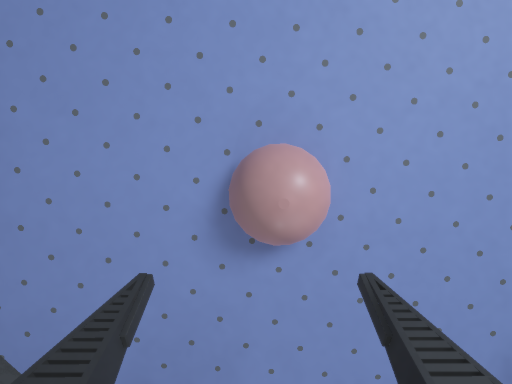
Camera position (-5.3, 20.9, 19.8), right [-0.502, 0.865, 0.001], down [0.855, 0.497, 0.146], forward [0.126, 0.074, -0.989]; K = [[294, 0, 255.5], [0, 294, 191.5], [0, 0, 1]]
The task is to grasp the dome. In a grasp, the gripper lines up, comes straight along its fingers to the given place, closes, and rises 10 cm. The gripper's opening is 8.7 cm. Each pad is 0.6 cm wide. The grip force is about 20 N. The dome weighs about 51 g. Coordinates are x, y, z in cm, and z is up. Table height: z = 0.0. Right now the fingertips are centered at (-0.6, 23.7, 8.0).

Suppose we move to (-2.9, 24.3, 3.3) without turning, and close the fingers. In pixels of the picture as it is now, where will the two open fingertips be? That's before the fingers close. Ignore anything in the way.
(209, 214) and (360, 213)

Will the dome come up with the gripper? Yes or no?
No

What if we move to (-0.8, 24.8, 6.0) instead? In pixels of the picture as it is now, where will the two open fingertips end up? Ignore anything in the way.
(189, 268) and (365, 268)

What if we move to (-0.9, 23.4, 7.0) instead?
(159, 260) and (349, 260)
